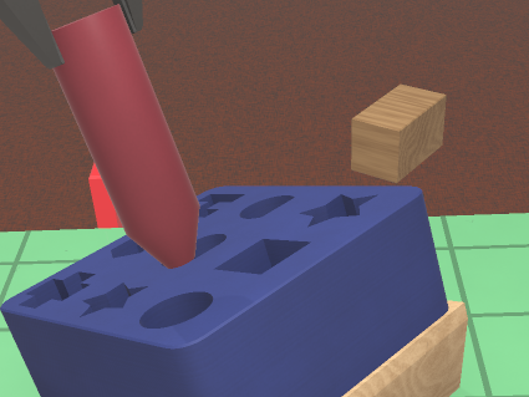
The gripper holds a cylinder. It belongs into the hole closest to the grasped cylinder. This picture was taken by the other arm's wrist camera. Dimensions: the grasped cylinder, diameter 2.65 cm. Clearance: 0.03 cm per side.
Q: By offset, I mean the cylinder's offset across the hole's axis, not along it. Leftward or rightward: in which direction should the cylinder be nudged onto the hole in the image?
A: Leftward

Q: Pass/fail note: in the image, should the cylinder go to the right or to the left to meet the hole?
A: To the left

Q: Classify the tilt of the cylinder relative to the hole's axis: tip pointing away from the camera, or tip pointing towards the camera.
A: towards

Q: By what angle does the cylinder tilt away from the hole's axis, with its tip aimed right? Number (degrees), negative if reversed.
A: 3

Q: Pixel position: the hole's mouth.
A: (176, 309)

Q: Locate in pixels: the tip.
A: (180, 261)

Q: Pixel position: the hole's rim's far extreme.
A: (172, 297)

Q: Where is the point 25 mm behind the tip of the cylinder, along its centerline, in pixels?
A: (152, 194)

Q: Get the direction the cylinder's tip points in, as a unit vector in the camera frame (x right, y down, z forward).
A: [0.34, 0.85, 0.40]

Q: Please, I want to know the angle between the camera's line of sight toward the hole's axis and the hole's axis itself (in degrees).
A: 70

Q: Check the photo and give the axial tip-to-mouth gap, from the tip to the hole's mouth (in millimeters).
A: 16

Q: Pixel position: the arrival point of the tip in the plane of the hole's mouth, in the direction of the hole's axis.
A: (195, 302)

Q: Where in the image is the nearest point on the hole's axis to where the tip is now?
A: (160, 268)
